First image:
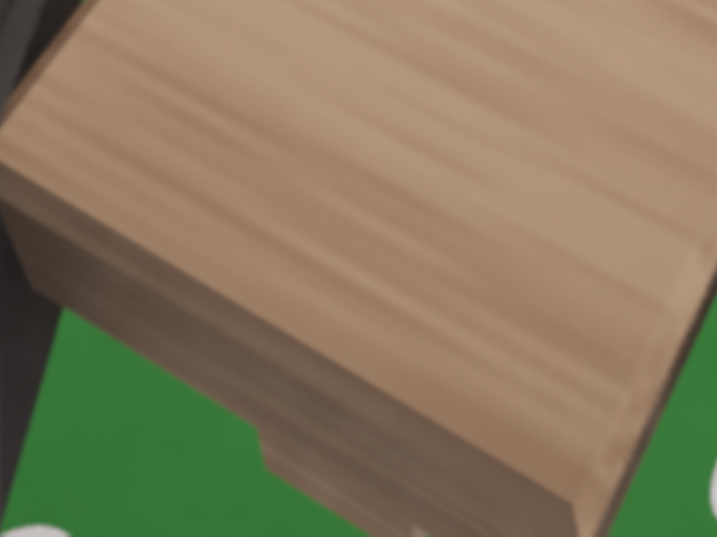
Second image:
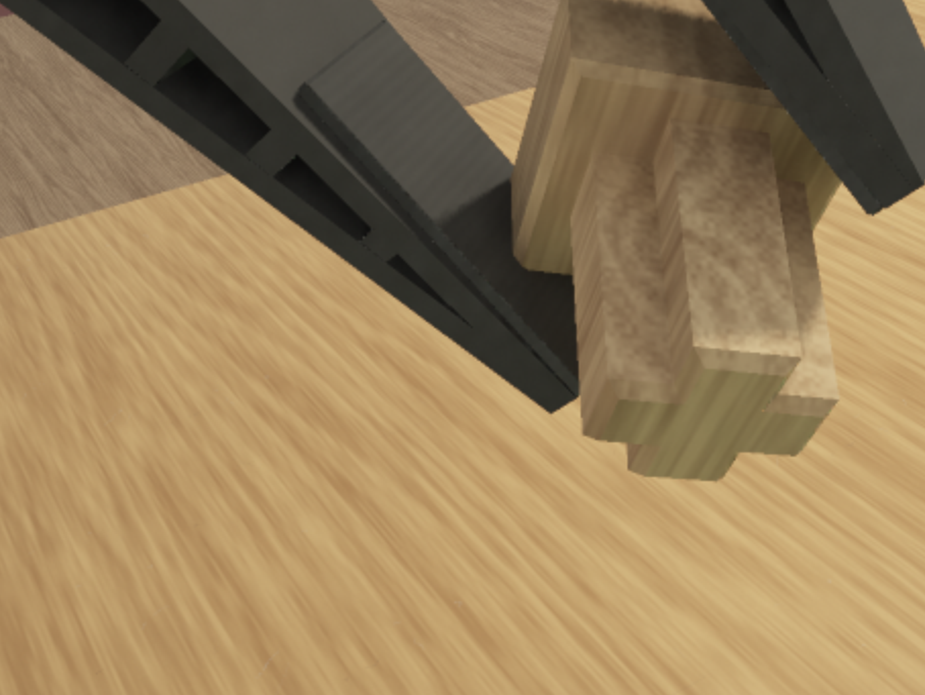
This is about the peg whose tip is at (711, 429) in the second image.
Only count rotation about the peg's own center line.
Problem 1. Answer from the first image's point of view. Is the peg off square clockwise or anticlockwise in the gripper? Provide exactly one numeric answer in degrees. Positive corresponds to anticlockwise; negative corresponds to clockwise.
-29
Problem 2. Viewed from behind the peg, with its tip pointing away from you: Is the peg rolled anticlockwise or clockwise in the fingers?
Clockwise
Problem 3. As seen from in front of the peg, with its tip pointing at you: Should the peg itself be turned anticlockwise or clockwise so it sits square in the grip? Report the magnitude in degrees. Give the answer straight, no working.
Clockwise, 29 deg
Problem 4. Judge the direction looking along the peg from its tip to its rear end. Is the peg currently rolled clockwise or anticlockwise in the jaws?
Anticlockwise
